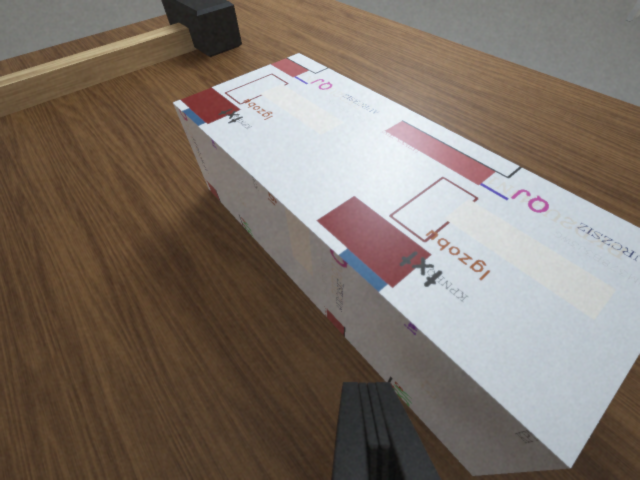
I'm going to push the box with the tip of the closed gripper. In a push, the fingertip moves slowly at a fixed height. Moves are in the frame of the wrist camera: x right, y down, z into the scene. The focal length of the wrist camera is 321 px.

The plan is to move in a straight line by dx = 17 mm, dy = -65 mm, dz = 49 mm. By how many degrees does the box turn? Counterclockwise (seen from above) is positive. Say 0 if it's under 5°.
18

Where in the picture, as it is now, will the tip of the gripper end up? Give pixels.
(389, 210)

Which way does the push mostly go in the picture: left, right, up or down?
up

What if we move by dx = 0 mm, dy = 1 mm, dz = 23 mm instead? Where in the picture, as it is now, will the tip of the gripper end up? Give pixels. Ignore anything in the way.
(357, 387)
